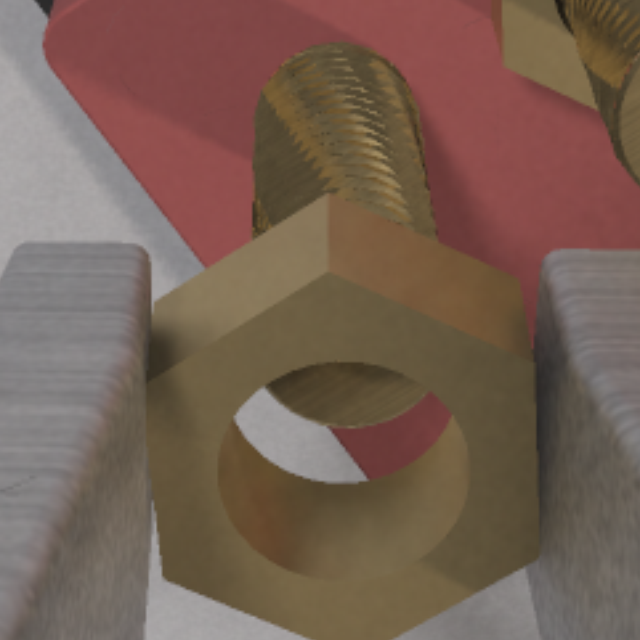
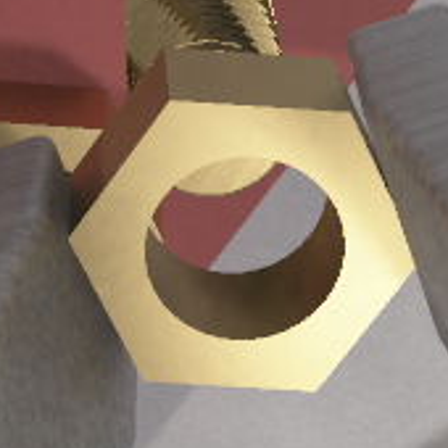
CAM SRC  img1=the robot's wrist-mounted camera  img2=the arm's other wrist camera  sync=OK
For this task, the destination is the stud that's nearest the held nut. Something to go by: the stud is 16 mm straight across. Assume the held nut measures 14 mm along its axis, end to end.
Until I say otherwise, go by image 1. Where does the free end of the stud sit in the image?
(349, 343)
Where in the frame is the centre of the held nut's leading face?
(342, 381)
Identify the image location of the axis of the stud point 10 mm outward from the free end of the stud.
(353, 403)
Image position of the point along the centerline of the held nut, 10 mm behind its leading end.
(343, 448)
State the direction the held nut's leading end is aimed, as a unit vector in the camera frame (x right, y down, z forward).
[0.02, -0.47, 0.88]
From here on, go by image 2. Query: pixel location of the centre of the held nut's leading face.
(233, 187)
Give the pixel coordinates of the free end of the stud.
(210, 122)
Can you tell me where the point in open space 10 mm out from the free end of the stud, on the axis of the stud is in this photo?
(215, 163)
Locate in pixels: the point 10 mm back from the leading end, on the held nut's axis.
(241, 232)
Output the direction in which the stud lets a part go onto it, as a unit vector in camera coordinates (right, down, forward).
[-0.01, -0.38, 0.93]
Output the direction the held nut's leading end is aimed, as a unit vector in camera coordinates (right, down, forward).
[-0.03, -0.38, 0.93]
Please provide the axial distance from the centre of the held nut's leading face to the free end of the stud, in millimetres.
11
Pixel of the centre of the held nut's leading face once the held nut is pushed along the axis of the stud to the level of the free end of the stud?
(227, 141)
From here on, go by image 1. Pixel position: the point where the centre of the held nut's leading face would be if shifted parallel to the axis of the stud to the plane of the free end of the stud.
(339, 315)
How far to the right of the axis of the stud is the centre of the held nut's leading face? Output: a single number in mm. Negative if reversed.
-1
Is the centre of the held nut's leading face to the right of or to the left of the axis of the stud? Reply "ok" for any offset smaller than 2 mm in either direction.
ok
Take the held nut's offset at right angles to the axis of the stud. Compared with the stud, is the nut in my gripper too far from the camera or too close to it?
It's too close to the camera.
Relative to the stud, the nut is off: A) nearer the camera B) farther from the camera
A
